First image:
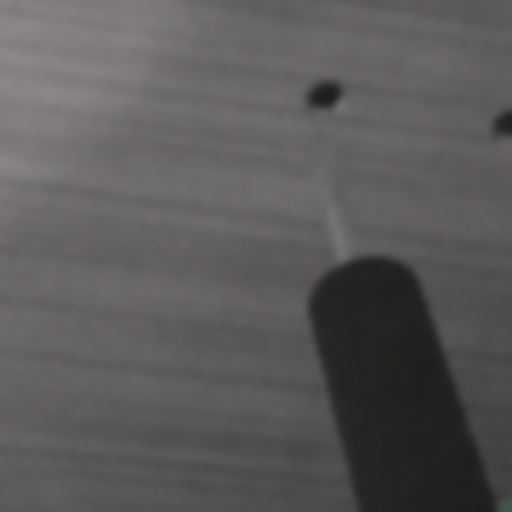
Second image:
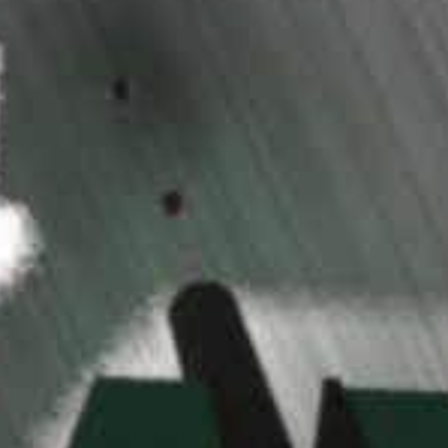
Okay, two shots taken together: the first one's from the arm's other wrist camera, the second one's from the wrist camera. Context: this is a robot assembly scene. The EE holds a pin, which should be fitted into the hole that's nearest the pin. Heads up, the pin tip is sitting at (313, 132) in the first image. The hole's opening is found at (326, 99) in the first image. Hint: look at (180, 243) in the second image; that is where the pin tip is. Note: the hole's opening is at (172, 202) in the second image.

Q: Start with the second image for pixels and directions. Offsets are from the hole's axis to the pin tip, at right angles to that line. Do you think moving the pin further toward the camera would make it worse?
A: No
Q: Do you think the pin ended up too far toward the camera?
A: No
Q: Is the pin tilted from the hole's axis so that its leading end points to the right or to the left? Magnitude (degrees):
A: 2.0 degrees left
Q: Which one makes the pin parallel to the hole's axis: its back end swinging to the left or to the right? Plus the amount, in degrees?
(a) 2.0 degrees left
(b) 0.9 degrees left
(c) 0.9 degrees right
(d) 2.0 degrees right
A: a
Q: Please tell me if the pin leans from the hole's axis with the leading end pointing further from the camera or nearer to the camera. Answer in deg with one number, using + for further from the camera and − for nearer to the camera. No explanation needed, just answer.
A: 0.5
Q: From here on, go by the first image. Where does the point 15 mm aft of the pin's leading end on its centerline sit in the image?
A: (365, 302)
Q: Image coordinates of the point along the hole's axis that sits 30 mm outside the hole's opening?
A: (448, 448)
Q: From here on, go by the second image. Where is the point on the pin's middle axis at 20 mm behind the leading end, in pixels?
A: (213, 346)
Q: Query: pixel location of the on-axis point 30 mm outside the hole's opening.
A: (210, 358)
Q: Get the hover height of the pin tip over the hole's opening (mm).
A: 4.9
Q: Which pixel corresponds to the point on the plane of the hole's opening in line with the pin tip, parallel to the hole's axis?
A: (175, 222)
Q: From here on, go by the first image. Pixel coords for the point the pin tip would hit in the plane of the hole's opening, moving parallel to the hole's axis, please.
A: (299, 87)
